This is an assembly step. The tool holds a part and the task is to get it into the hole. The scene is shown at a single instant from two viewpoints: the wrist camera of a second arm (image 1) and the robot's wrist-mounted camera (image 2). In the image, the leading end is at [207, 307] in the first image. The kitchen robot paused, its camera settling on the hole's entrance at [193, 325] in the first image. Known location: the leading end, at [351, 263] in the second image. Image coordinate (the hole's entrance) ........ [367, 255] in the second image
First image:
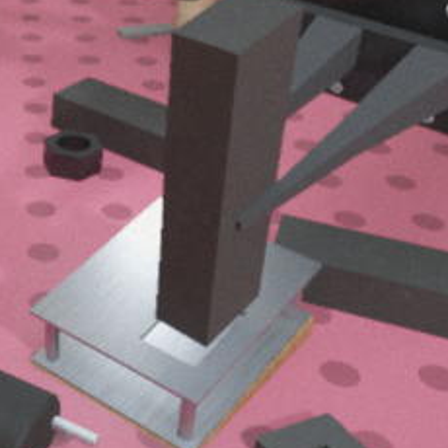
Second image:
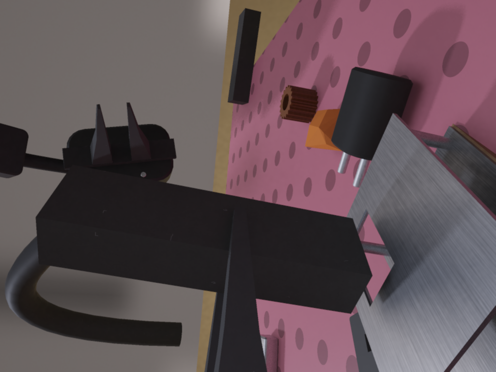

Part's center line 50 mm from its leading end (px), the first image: [219, 189]
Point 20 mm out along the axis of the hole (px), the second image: [318, 247]
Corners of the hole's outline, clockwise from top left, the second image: [365, 210], [393, 263], [370, 304], [347, 248]
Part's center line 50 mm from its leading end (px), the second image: [220, 240]
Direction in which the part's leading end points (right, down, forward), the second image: [0.97, 0.19, 0.13]
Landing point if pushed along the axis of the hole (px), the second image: [368, 266]
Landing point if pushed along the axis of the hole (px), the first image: [205, 322]

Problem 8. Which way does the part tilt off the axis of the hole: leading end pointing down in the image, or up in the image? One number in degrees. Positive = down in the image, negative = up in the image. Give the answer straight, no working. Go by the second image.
1.0

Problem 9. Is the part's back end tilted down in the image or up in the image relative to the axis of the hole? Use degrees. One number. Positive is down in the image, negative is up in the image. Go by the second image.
-1.0

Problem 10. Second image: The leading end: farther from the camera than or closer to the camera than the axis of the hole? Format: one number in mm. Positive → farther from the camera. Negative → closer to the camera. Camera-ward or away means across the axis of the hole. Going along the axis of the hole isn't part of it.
-1.7

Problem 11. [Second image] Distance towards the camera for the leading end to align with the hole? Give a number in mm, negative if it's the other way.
-1.7

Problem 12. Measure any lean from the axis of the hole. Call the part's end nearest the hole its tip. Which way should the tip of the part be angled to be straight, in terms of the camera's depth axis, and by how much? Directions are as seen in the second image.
Away from the camera, 2.0°

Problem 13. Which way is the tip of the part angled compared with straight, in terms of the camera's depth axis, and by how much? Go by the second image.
Toward the camera, 2.0°

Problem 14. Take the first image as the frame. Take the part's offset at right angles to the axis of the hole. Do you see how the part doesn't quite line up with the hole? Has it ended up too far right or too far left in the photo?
It's ended up too far right.
